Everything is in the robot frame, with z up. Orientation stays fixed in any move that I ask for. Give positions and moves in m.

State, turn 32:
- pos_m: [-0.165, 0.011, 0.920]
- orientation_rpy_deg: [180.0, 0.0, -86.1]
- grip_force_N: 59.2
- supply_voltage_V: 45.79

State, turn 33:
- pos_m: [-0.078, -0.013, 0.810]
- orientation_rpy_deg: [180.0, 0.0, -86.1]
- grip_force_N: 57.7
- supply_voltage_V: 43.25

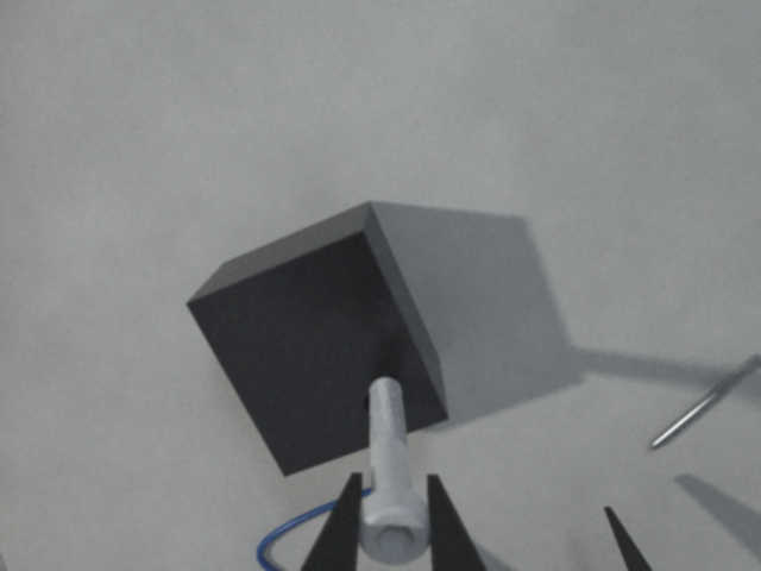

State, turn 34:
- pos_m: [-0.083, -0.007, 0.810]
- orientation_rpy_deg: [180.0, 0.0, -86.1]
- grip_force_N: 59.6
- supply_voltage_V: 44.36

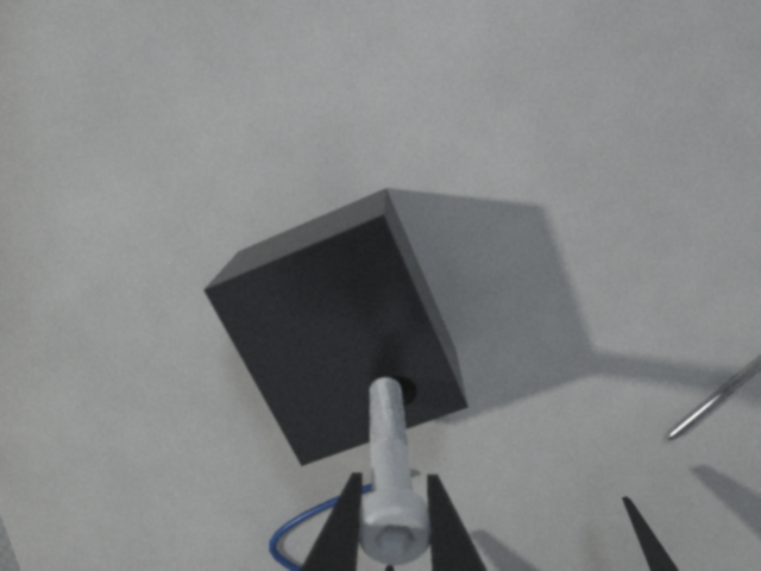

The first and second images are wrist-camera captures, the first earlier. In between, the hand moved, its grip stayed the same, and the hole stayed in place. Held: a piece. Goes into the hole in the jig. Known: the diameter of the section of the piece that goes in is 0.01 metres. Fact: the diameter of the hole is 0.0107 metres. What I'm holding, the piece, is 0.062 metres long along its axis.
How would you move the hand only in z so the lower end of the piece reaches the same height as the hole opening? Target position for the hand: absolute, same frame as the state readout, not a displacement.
[-0.083, -0.007, 0.808]
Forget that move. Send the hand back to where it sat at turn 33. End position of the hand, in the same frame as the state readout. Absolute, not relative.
[-0.078, -0.013, 0.810]
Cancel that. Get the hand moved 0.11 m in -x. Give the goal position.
[-0.193, -0.007, 0.810]
